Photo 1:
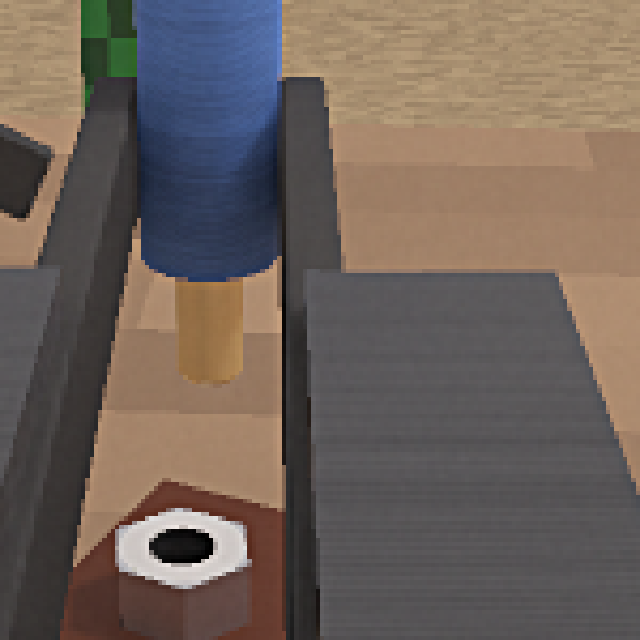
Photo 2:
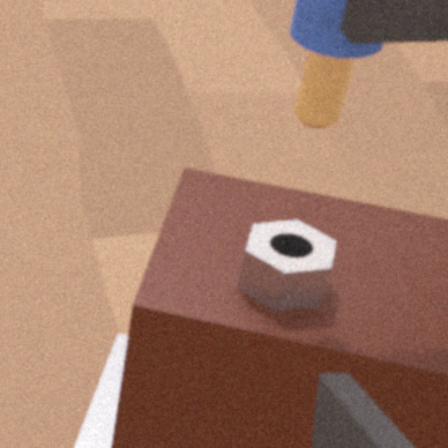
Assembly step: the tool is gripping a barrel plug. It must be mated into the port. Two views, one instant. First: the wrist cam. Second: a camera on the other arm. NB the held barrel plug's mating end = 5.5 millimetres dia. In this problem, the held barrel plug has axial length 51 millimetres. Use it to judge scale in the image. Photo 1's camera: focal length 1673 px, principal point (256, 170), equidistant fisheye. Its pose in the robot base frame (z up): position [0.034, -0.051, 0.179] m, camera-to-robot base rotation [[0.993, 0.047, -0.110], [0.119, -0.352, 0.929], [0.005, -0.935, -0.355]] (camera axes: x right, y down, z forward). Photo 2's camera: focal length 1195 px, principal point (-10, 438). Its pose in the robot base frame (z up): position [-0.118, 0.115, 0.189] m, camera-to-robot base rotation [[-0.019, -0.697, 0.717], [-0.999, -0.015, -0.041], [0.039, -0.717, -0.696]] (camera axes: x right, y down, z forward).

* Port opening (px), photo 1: (182, 546)
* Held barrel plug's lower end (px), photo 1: (210, 375)
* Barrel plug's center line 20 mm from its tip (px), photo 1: (208, 146)
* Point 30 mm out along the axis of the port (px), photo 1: (177, 229)
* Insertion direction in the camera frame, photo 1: [0.00, 0.93, 0.35]
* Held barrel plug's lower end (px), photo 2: (315, 120)
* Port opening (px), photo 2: (291, 245)
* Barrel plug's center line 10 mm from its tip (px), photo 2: (334, 44)
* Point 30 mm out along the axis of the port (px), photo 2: (347, 30)
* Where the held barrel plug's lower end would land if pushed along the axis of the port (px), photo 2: (286, 234)
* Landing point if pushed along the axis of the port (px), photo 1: (211, 547)

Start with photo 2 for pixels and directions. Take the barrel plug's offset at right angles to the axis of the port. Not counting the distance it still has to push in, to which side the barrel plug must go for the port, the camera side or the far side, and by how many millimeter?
To the camera side, 2 mm.

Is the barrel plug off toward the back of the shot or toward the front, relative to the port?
Toward the back

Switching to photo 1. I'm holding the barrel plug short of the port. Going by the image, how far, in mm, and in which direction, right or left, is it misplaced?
3 mm, right

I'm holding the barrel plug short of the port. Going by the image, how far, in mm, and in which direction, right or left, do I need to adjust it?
3 mm, left
